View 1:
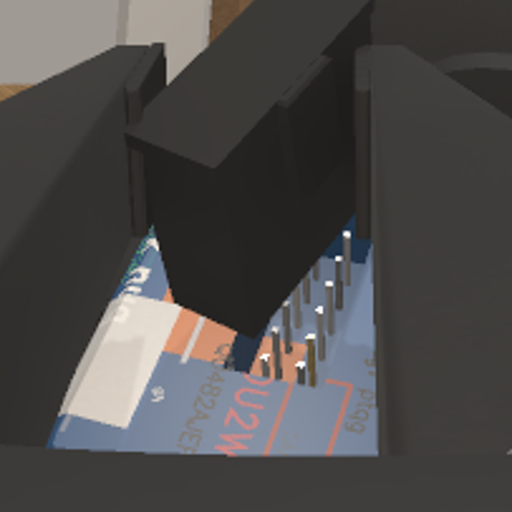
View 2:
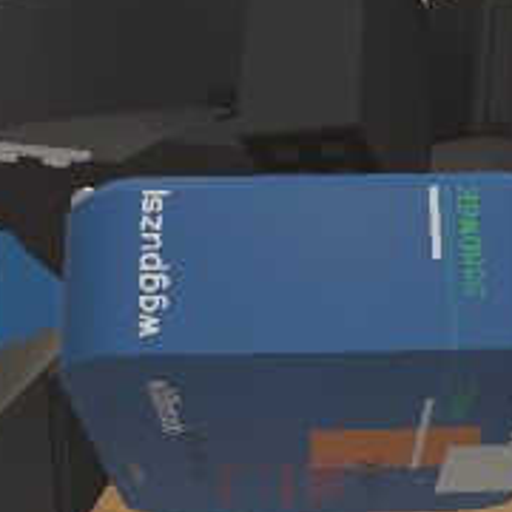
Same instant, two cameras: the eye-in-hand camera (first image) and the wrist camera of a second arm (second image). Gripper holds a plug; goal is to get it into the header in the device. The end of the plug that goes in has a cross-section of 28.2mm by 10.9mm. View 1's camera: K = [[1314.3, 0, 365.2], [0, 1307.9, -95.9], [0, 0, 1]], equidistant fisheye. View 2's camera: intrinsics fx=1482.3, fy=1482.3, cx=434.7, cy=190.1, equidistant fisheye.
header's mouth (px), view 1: [307, 285]
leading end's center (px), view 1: [282, 240]
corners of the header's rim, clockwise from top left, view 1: [294, 193], [383, 209], [322, 389], [222, 368]
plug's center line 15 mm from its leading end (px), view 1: [267, 148]
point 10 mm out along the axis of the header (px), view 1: [304, 227]
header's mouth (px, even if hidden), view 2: [305, 263]
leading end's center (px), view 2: [340, 205]
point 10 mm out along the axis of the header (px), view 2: [304, 166]
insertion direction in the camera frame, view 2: [0.05, 0.90, -0.43]
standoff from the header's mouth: 5.0 mm
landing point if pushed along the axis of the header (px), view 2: [341, 254]
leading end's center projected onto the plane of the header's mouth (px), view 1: [284, 268]
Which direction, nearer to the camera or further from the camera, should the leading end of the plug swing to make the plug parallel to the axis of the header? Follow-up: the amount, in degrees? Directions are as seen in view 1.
0 deg
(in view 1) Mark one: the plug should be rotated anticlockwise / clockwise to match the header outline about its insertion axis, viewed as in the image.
anticlockwise
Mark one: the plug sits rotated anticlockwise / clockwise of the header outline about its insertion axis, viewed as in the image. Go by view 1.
clockwise
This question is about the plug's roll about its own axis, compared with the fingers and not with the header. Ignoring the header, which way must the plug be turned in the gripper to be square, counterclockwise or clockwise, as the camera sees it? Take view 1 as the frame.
It must be turned counterclockwise in the gripper.
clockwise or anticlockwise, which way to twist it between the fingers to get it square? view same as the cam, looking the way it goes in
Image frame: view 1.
anticlockwise
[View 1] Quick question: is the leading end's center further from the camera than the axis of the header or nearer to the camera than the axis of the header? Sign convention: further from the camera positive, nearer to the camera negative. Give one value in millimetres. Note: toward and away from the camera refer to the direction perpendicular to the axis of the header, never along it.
2.8
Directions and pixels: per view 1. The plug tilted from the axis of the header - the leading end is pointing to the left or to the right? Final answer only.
right
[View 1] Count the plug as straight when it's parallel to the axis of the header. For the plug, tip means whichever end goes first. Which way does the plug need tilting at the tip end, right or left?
Left
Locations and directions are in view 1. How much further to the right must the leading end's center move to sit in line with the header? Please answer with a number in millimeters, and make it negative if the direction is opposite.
2.5
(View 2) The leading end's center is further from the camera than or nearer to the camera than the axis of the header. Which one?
nearer
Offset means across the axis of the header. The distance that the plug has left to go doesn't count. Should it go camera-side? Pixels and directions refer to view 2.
No.
